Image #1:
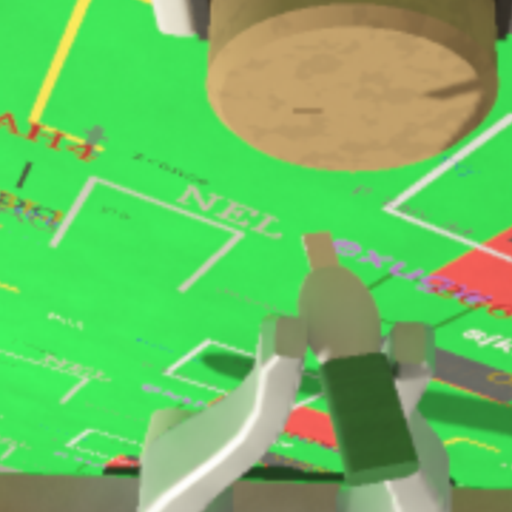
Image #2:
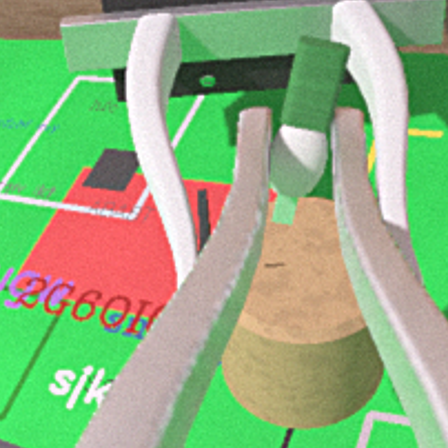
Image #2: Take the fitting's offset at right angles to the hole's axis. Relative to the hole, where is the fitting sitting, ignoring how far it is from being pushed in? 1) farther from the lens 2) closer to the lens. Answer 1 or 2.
2
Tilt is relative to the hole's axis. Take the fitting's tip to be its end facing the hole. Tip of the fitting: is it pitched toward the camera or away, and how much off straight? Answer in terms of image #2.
Toward, 13°
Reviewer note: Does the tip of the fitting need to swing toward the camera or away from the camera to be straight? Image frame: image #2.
The tip needs to swing 13° away from the camera.
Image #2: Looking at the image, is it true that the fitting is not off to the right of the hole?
No
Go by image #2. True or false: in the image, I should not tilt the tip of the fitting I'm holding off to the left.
True
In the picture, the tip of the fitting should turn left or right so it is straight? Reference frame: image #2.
right
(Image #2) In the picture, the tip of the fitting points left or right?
left
